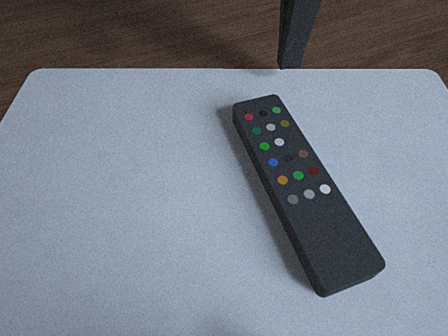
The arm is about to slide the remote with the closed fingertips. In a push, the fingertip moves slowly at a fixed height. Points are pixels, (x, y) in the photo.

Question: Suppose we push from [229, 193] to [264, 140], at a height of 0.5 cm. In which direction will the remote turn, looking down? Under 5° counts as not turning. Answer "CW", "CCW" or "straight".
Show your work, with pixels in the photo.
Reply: In the photo, it goes mostly up.
The center of mass is at [293, 177].
The push's line passes left of the center of mass.
Pushing up, left of the center of mass, turns it clockwise.
Answer: CW
